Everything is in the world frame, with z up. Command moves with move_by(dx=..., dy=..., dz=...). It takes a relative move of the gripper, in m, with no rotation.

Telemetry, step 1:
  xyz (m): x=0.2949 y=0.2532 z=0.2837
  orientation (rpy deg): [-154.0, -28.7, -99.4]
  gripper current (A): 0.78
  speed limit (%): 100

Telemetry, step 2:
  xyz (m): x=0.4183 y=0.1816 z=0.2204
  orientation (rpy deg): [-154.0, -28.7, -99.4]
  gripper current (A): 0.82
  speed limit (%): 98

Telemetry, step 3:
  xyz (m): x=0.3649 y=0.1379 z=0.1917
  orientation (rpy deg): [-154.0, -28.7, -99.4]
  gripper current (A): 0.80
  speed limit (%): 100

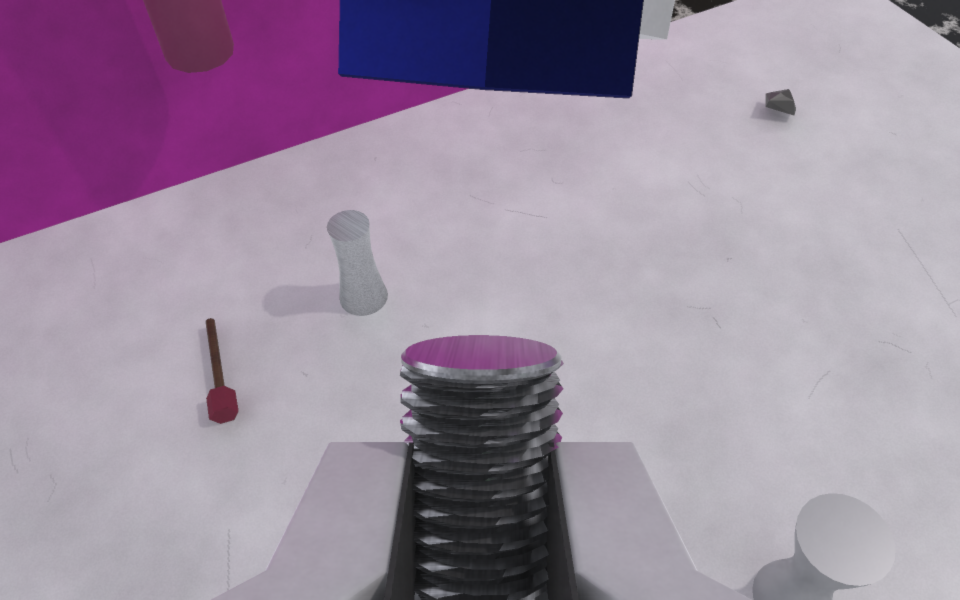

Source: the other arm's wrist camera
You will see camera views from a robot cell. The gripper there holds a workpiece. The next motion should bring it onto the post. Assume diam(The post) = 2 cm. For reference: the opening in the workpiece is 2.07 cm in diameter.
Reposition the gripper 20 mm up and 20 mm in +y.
move_by(dx=0.0000, dy=0.0200, dz=0.0200)
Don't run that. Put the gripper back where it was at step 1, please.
move_by(dx=-0.0700, dy=0.1153, dz=0.0920)
